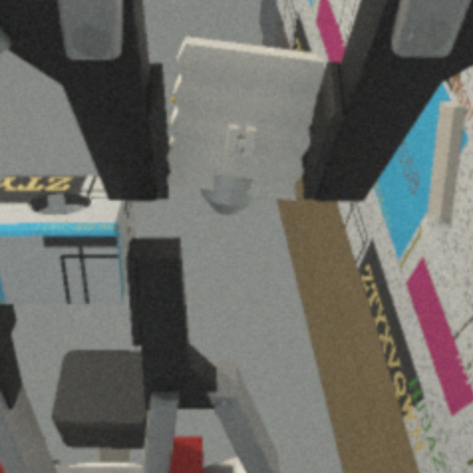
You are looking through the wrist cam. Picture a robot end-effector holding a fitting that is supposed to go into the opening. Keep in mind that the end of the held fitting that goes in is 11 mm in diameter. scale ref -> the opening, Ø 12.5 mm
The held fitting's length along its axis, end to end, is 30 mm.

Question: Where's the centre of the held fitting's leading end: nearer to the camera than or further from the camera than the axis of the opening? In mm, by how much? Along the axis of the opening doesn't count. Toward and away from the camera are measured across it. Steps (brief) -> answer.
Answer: Tip at (225, 209), opening at (61, 201)
Gap along the axis ≈ 0.5 mm
Pushed straight in, it lands at (225, 212)
Its miss has a component of 17.3 px nearer to the camera
Scale that way ≈ 1.91 px/mm
Offset = 17.3 / 1.91 = 9.1 mm
Answer: 9.1 mm nearer

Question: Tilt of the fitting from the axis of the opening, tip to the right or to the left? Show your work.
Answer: Tip at (225, 209)
20 mm back along its center line: (243, 106)
If it were straight, that would be at (228, 105)
The difference has a component of 13.9 px to the right
At about 5.51 px/mm, that's 13.9 / 5.51 = 2.5 mm
Its rear end leans asin(2.5 / 20) = 7° that way, so its tip points to the left
Answer: Left

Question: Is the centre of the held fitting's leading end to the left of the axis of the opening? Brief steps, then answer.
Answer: Tip at (225, 209), opening at (61, 201)
Gap along the axis ≈ 0.5 mm
Pushed straight in, it lands at (225, 212)
Its miss has a component of 163.1 px to the right
Scale that way ≈ 4.87 px/mm
Offset = 163.1 / 4.87 = 33.5 mm
Answer: No

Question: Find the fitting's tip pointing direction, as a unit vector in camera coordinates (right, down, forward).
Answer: [-0.11, 0.82, 0.55]

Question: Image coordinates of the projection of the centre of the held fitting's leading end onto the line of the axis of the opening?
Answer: (60, 199)
